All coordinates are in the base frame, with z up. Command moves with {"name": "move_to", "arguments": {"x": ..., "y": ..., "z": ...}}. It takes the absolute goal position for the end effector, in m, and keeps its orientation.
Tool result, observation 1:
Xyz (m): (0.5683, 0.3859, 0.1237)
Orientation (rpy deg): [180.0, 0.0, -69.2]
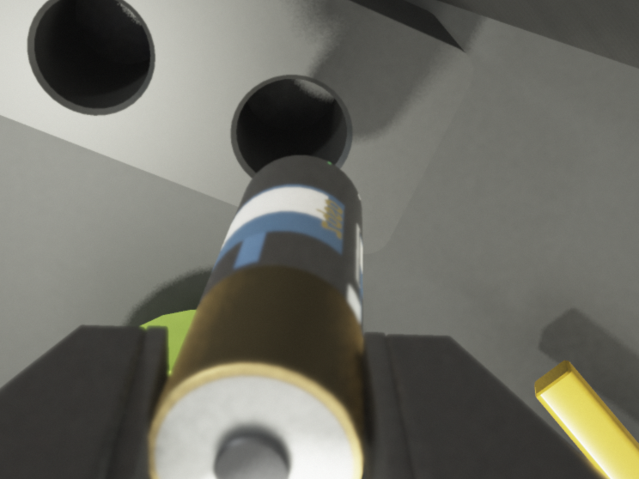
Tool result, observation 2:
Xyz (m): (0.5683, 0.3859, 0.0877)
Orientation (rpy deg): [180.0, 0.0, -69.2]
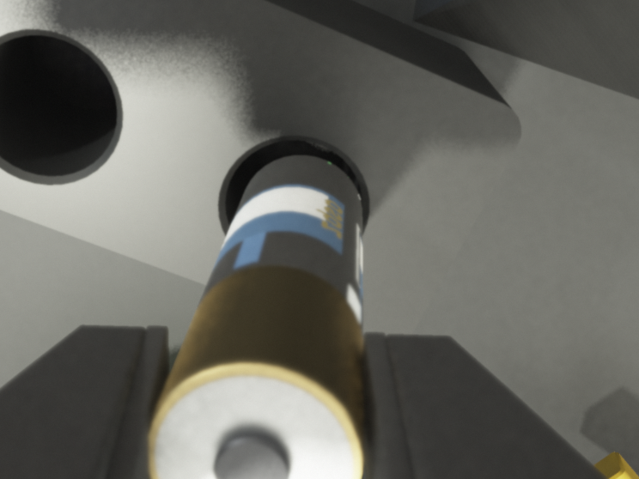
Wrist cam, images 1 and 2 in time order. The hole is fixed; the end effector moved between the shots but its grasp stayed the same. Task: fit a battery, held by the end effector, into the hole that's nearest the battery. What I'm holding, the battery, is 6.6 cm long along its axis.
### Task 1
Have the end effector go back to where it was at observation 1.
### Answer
{"name": "move_to", "arguments": {"x": 0.5683, "y": 0.3859, "z": 0.1237}}
